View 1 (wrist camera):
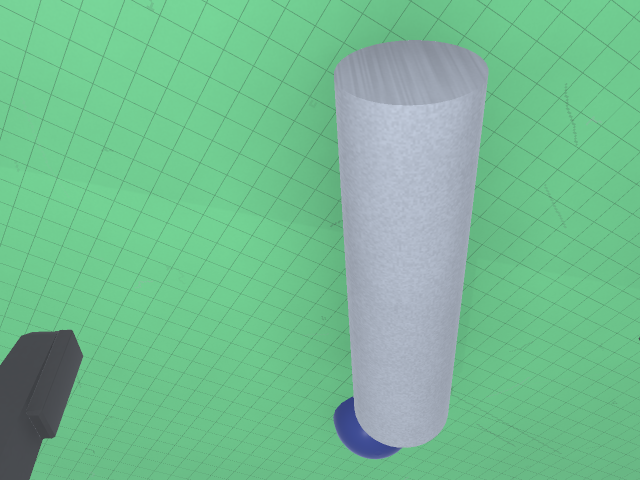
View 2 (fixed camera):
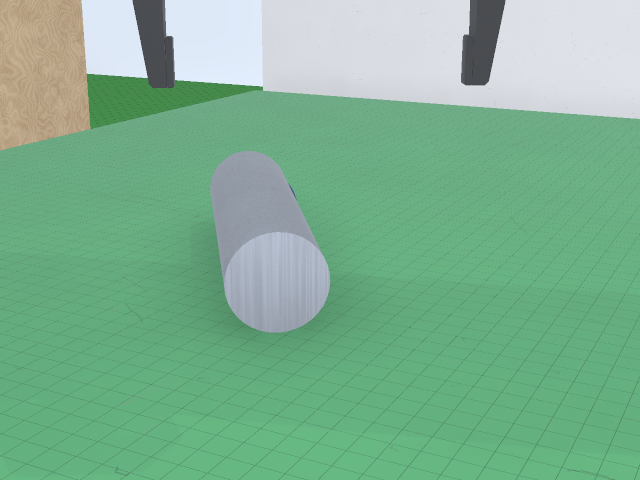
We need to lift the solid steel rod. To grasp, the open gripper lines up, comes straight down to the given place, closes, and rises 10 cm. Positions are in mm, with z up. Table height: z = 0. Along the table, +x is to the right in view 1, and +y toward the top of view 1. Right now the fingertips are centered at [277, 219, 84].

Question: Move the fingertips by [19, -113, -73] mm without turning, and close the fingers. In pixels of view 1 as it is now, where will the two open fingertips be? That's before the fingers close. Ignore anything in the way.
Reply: [255, 385] and [506, 376]

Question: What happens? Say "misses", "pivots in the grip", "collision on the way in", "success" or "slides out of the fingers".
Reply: pivots in the grip

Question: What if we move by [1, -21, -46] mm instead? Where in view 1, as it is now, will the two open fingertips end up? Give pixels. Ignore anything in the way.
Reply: [153, 257] and [537, 247]
